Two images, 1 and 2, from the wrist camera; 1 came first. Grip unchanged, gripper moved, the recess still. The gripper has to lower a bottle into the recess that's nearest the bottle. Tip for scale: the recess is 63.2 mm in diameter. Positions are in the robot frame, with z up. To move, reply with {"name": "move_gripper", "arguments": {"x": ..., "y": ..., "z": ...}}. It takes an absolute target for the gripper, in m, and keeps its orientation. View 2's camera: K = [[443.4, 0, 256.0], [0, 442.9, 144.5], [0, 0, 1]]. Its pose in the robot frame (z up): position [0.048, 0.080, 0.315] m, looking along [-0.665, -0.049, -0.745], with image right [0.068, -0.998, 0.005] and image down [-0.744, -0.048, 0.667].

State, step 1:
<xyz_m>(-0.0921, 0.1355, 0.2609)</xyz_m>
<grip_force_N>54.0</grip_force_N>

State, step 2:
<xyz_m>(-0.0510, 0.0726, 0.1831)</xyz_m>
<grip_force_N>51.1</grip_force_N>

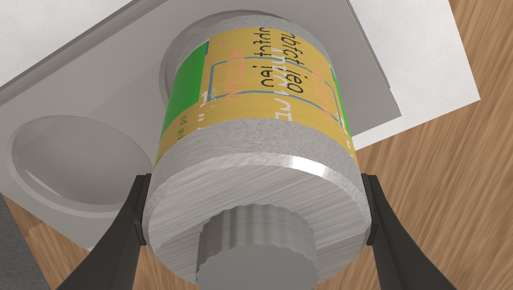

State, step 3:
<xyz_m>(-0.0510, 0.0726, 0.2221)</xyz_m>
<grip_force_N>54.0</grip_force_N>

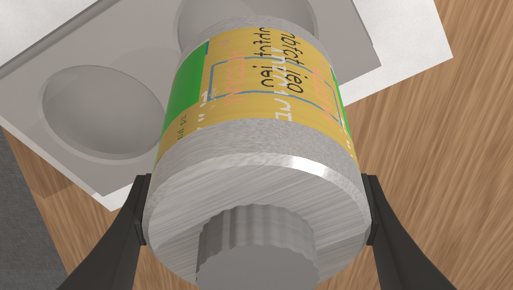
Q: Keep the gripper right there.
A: {"name": "move_gripper", "arguments": {"x": -0.0510, "y": 0.0726, "z": 0.2221}}
